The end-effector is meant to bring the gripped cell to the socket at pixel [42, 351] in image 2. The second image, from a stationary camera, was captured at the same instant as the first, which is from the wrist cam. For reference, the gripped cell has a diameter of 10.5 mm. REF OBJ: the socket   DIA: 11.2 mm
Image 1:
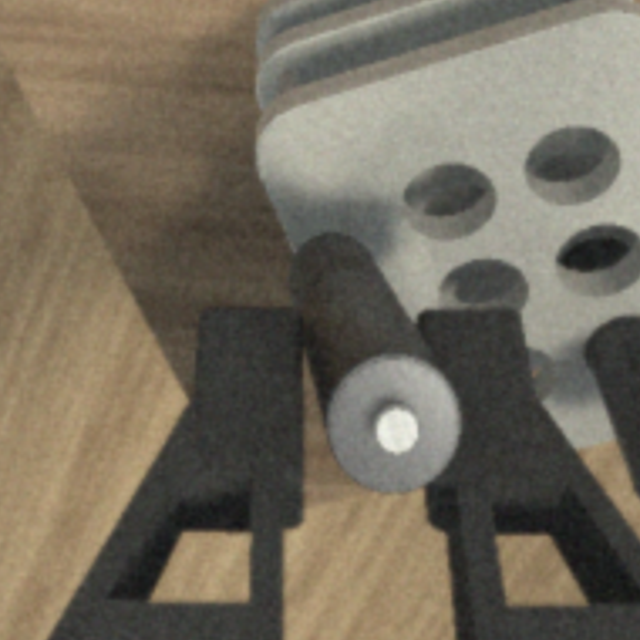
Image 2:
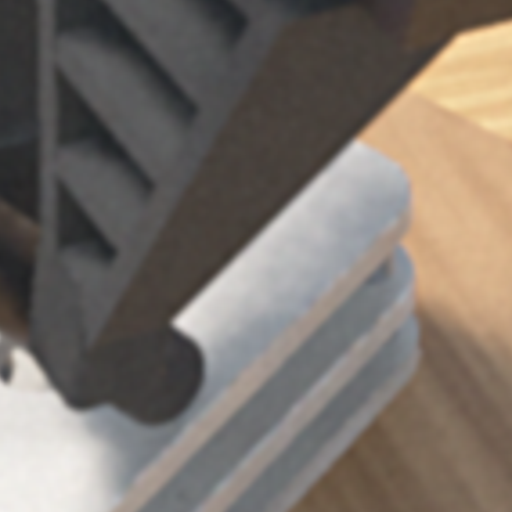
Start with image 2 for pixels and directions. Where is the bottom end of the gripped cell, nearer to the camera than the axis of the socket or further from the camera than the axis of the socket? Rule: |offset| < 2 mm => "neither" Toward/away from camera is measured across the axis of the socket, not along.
Nearer
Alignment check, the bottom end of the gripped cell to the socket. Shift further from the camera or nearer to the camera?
Further
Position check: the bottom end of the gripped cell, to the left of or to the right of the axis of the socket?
Right
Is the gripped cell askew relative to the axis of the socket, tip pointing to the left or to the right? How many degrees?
27.6 degrees right
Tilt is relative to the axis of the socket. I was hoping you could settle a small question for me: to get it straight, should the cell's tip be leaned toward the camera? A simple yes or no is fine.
Yes
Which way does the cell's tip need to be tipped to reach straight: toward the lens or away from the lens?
Toward the lens, by 7.1°.
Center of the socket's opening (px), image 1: [449, 202]
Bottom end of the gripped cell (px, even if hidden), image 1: [332, 277]
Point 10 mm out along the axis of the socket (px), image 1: [464, 262]
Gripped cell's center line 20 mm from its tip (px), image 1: [354, 329]
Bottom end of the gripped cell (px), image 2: [164, 380]
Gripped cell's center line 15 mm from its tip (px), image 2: [81, 324]
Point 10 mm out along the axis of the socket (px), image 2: [27, 290]
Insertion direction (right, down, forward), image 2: [0.01, 0.70, 0.72]
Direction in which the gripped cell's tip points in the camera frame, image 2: [0.42, 0.44, 0.79]
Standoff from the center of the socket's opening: 3.7 mm
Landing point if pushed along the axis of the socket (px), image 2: [168, 402]
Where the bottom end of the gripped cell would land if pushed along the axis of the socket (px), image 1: [330, 255]
